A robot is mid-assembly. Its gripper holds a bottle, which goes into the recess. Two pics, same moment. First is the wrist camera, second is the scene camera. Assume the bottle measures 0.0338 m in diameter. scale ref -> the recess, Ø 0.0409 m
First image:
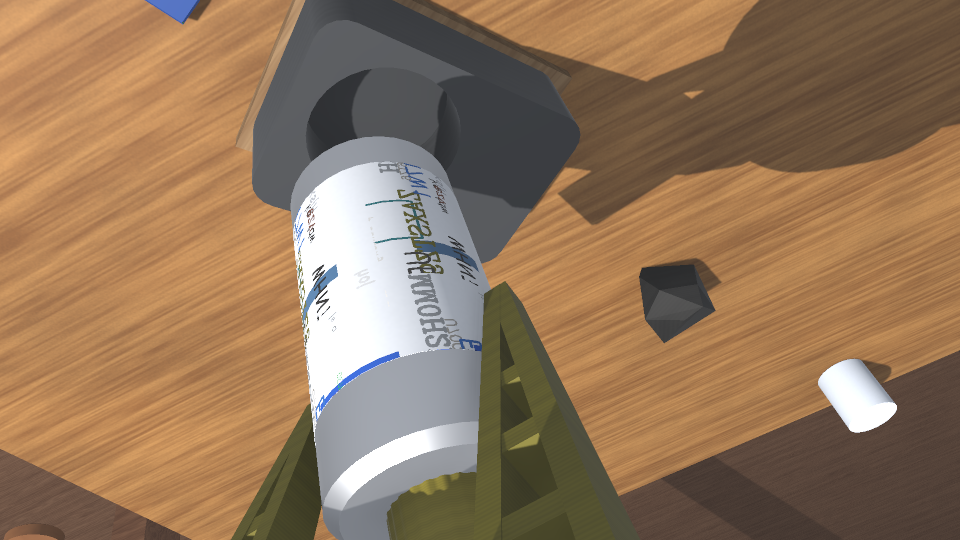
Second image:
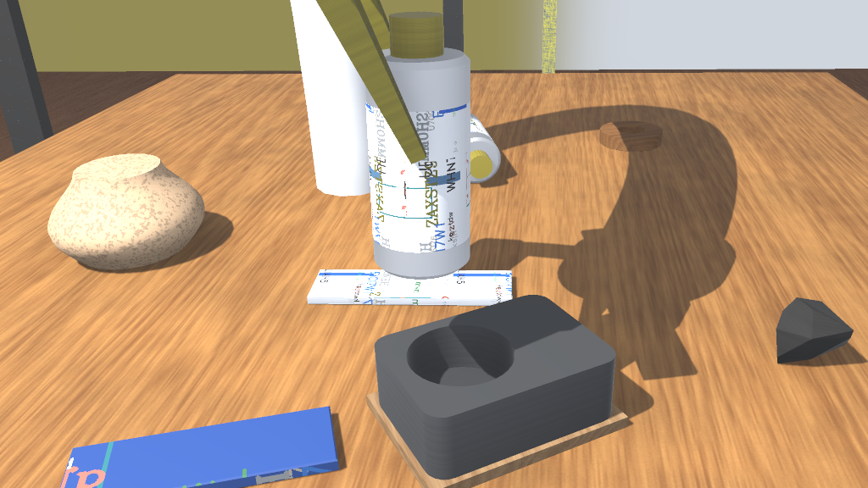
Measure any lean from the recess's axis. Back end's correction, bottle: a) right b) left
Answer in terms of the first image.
b
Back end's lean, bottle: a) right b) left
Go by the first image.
a
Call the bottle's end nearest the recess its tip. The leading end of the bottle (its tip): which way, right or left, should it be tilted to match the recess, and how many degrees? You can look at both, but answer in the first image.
Right, 2°
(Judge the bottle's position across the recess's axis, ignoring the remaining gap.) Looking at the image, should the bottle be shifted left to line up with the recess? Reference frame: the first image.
No
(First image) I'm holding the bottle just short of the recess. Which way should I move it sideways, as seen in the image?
Right.
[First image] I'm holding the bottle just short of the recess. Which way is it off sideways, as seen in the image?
Left.
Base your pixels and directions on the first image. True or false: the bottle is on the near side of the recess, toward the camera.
True
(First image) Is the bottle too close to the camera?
Yes.
